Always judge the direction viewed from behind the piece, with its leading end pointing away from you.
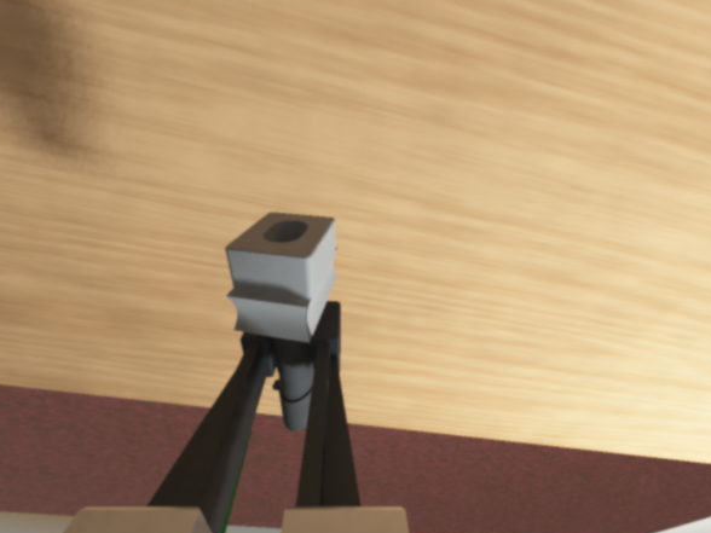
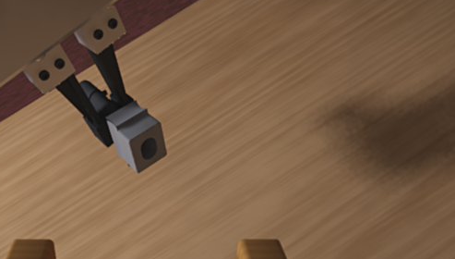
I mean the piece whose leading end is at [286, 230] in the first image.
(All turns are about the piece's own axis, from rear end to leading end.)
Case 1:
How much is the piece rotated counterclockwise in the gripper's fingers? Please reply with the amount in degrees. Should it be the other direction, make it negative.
11
